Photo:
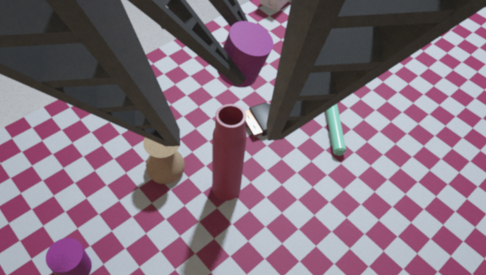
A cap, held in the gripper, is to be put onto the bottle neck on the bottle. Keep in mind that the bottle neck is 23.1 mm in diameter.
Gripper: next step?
Swing the cap's top 14.6° to the left and 3.0° further from the camera, pivoting on its leading end. Shift the cap 2 mm to the left. Then slide it straight on.
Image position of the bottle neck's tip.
(230, 115)
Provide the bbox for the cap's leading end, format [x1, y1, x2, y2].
[216, 54, 256, 88]
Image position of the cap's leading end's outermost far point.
(237, 55)
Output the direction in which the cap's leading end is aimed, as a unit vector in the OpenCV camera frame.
[-0.30, 0.50, 0.81]
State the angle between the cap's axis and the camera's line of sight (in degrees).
44.7°
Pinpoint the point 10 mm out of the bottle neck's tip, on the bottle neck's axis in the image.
(231, 106)
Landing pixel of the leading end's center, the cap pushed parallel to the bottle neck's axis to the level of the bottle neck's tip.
(233, 116)
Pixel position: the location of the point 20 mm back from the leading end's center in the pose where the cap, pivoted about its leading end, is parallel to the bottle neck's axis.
(238, 47)
